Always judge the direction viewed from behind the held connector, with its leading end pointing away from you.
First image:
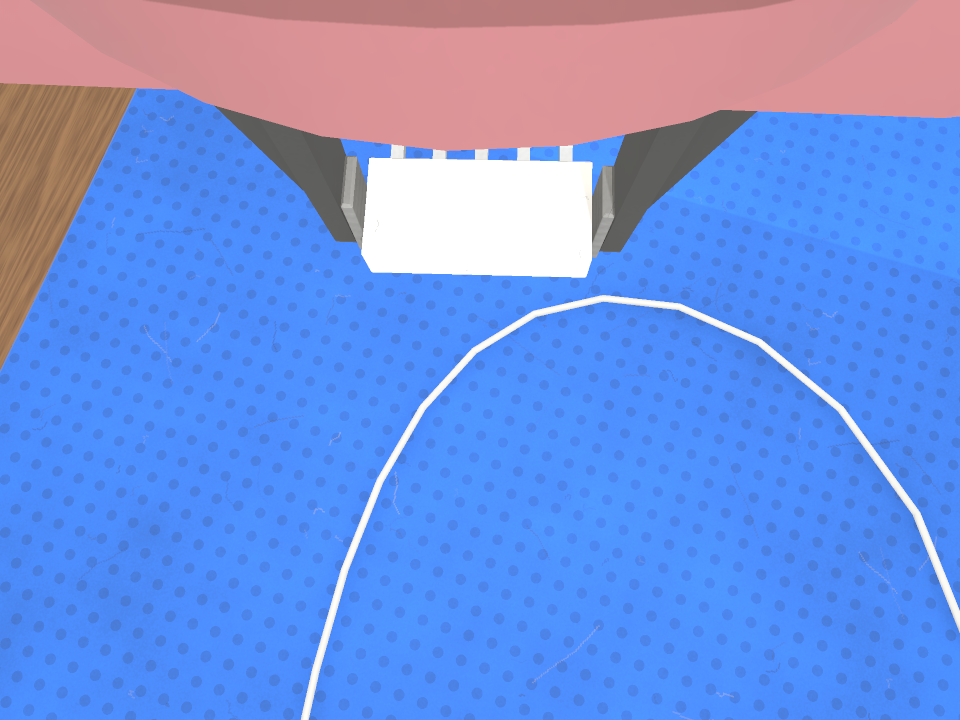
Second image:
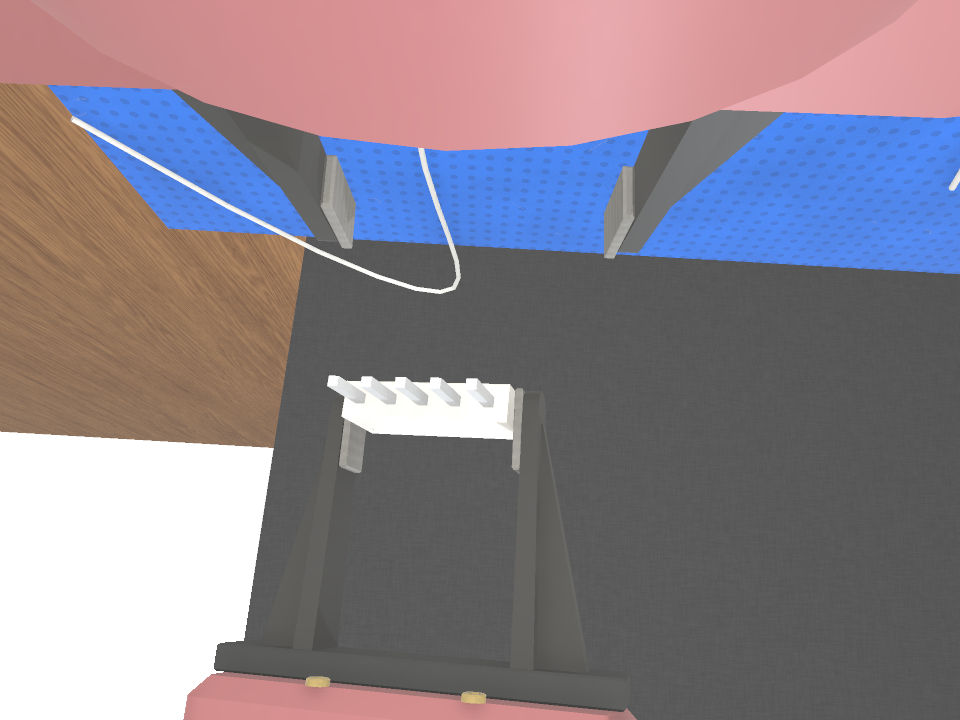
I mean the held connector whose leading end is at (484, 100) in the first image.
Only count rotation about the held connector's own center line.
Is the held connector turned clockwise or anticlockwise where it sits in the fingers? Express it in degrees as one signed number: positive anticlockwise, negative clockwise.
+2.2
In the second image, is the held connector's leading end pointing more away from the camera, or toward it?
toward
